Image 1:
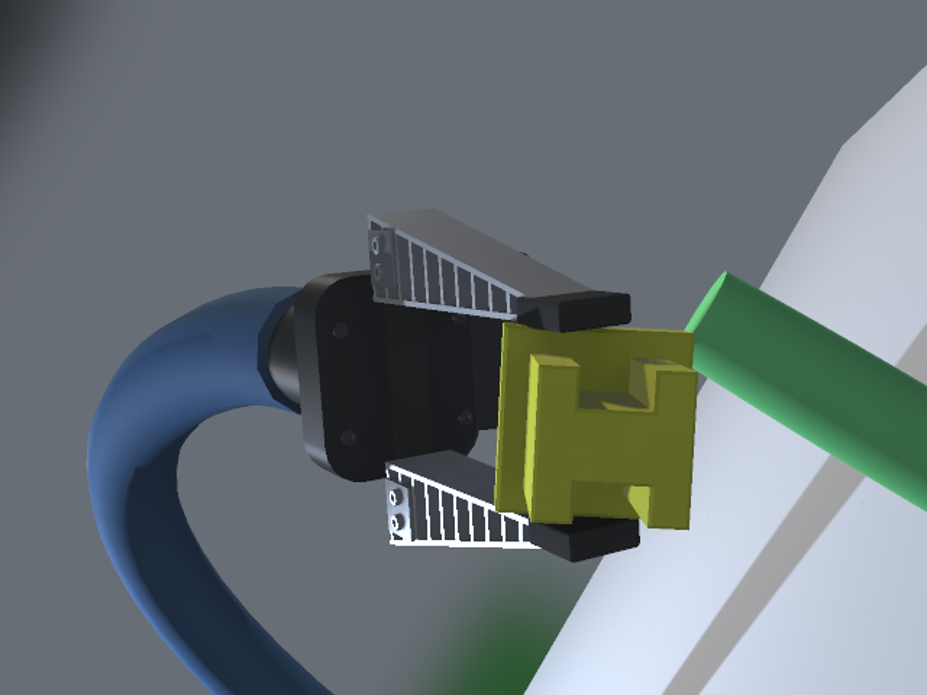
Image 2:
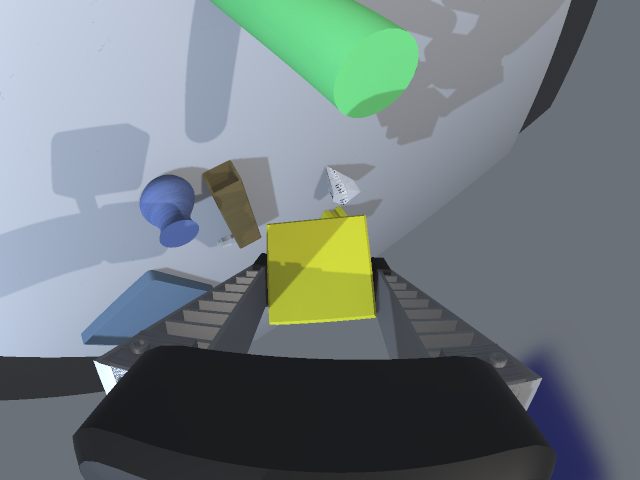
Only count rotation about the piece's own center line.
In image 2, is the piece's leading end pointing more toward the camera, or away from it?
away
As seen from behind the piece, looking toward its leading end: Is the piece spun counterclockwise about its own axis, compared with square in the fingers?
yes
